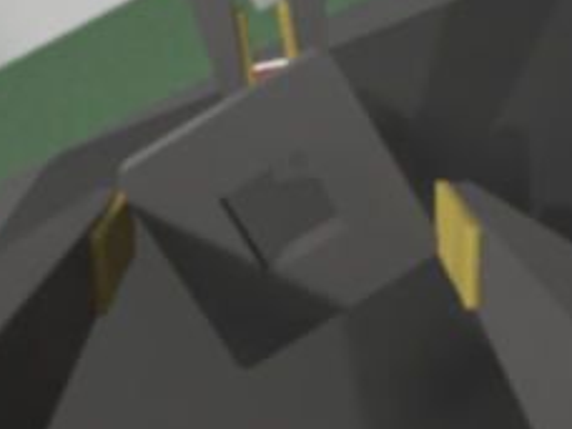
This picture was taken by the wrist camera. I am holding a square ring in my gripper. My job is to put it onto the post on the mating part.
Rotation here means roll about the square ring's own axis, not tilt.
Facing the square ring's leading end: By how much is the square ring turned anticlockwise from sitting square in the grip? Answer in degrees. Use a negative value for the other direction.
-30.4
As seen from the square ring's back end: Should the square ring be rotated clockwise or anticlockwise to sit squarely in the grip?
clockwise
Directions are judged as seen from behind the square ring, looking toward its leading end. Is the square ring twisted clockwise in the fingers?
no
